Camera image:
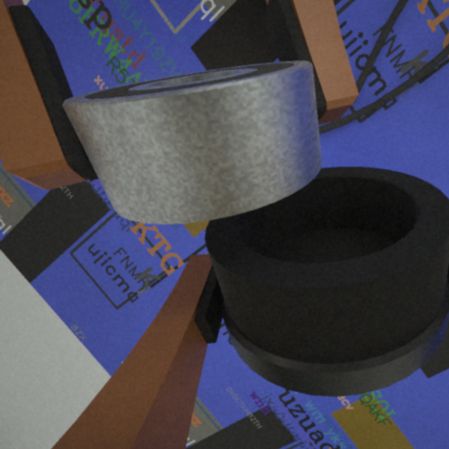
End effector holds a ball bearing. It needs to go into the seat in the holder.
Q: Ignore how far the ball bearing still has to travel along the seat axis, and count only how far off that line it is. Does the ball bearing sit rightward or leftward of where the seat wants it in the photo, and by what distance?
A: Leftward, 17.3 mm
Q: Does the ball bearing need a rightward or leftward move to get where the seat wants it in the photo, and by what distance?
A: Rightward, 17.3 mm
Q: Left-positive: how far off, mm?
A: 17.3 mm
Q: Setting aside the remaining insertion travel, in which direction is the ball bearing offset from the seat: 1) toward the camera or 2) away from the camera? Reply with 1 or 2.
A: 1
